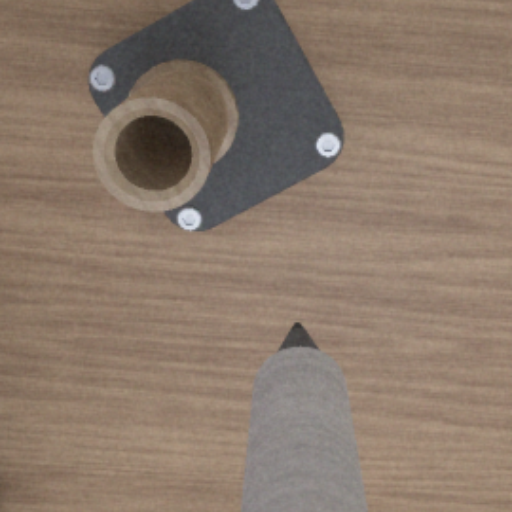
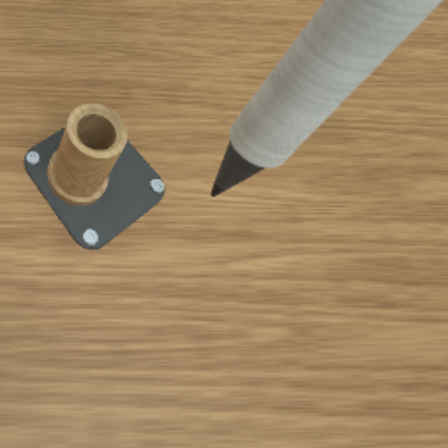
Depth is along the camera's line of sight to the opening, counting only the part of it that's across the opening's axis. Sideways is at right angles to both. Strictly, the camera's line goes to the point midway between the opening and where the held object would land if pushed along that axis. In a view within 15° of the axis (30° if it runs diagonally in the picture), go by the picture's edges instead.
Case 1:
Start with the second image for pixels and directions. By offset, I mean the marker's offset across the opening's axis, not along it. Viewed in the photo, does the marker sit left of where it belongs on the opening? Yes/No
No

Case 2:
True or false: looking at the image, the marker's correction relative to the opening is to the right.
False

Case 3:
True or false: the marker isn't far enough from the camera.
True

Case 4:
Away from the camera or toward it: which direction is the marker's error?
Toward the camera.

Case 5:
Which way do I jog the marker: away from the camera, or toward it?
away

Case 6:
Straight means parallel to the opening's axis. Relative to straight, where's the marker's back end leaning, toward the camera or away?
It's leaning away from the camera.
